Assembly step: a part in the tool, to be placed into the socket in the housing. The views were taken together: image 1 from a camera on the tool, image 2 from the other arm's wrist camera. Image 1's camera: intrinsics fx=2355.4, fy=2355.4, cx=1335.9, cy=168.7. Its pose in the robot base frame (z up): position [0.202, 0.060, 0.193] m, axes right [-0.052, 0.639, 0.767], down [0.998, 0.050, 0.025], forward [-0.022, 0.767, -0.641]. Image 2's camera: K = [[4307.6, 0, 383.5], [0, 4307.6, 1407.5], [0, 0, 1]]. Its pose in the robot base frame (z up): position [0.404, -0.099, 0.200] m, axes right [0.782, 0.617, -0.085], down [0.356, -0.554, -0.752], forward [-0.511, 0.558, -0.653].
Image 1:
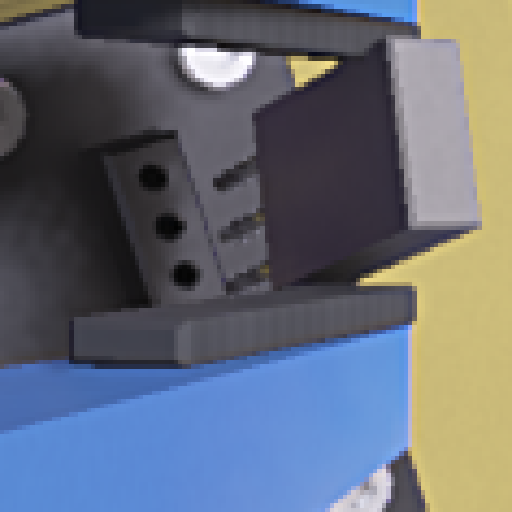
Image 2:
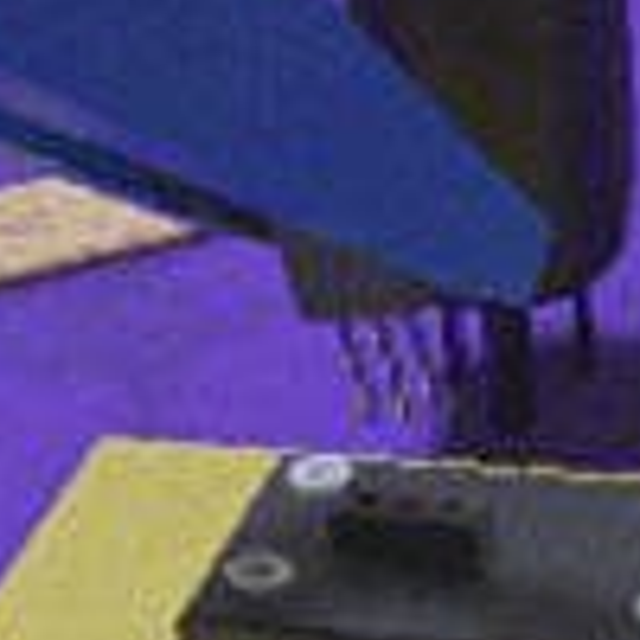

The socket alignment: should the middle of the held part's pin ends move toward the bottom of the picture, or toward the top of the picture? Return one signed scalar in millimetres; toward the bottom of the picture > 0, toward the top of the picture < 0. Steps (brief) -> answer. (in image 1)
Leading end at [228, 235], socket at [170, 226]
Gap along the axis ≈ 7.0 mm
Pushed straight in, it lands at [181, 230]
Its miss has a component of 3.1 px toward the bottom of the picture
Scale that way ≈ 14.85 px/mm
Offset = 3.1 / 14.85 = 0.2 mm
So: -0.2

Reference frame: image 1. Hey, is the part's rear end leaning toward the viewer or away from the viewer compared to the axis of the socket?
Toward

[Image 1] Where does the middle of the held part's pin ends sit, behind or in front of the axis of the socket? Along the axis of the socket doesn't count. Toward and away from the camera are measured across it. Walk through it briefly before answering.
Image 1: leading end at [228, 235], socket at [170, 226]
Image 2: leading end at [410, 419], socket at [409, 502]
Let g be the gap along the axis, d the offset away from image 1's camera, and s the offset downward in image 1
s ≈ 0.2 mm
In image 1 it looks 3.5 mm out along the axis: 0.41 g + 0.91 d = 3.5
In image 2 it looks 6.3 mm out along the axis: 0.87 g + 0.35 d - 0.34 s = 6.3
Solving: g = 7.1 mm, d = 0.7 mm
So: Behind

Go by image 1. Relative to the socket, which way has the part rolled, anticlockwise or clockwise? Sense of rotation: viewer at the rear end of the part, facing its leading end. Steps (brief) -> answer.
Across its leading end, its midline runs from [222, 174] to [235, 296]
Matched to the socket, that would run from [202, 177] to [255, 292]
So it's rolled about 19° clockwise
So: Clockwise

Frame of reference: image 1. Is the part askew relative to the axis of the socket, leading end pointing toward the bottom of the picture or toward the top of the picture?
Down

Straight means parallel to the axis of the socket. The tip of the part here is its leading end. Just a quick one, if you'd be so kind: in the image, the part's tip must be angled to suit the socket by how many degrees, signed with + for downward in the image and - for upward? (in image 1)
-15°

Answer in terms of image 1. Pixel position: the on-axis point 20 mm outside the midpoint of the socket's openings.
[315, 239]

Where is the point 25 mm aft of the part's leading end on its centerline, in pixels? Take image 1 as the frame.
[419, 140]

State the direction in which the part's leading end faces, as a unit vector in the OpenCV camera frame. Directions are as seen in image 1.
[-0.74, 0.24, 0.62]

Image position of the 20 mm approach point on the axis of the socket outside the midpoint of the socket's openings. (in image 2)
[387, 268]

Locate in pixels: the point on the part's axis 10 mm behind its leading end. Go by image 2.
[371, 299]

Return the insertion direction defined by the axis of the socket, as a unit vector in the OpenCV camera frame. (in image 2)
[0.08, 0.75, 0.65]

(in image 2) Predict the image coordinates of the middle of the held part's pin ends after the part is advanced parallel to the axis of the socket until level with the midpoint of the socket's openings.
[417, 499]
